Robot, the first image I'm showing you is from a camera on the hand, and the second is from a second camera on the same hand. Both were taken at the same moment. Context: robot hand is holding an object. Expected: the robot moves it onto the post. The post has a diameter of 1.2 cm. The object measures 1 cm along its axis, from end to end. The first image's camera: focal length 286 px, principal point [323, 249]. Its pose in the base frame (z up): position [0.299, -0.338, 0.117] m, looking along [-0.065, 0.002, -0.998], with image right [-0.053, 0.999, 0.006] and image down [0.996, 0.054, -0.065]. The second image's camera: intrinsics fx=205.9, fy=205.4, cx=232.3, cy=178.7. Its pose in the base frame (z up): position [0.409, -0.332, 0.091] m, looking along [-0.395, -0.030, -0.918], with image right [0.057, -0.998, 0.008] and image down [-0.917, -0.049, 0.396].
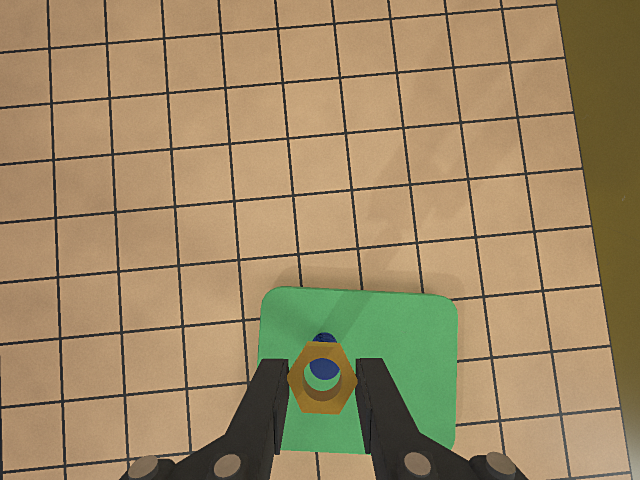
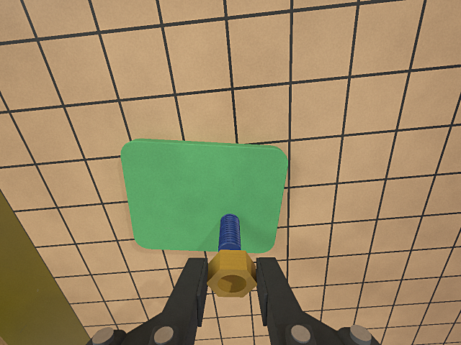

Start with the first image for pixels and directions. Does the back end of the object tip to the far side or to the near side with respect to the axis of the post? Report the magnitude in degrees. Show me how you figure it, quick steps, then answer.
If it were straight, the object would be seen about 19° from end-on
It's seen about 13° from end-on
Its back end leans 19 - 13 = 6° to the near side, so its leading end points to the far side
So: near side, 6 degrees

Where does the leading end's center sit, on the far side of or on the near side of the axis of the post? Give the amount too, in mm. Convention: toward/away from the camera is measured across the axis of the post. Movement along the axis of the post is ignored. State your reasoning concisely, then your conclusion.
The first image: leading end at [322, 371], post at [325, 364]
The second image: leading end at [231, 263], post at [229, 252]
Let g be the gap along the axis, d the offset away from the first image's camera, and s the offset to the right in the first image
s ≈ -1.1 mm
In the first image it looks 2.2 mm out along the axis: 0.31 g + 0.95 d + 0.01 s = 2.2
In the second image it looks 5.2 mm out along the axis: 0.68 g - 0.73 d + 0.02 s = 5.2
Solving: g = 7.5 mm, d = -0.1 mm
So: near side, 0.1 mm

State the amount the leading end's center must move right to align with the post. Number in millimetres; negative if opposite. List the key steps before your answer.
Leading end at [322, 371], post at [325, 364]
Gap along the axis ≈ 7.5 mm
Pushed straight on, it lands at [322, 363]
Its miss has a component of 3.0 px left
Scale that way ≈ 2.73 px/mm
Offset = 3.0 / 2.73 = 1.1 mm
So: 1.1

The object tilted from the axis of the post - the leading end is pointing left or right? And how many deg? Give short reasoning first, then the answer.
Leading end at [322, 371]
10 mm back along its center line: [322, 379]
If it were straight, that would be at [322, 383]
The difference has a component of 0.1 px left
At about 3.28 px/mm, that's 0.1 / 3.28 = 0.0 mm
Its back end leans asin(0.0 / 10) = 0° that way
So: 0 degrees

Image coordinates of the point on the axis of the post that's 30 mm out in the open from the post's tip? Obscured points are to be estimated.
[326, 403]

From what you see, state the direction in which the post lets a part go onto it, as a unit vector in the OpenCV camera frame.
[-0.01, 0.06, 1.00]

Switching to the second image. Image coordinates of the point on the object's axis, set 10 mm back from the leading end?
[232, 283]

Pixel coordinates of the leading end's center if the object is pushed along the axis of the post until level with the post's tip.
[231, 252]
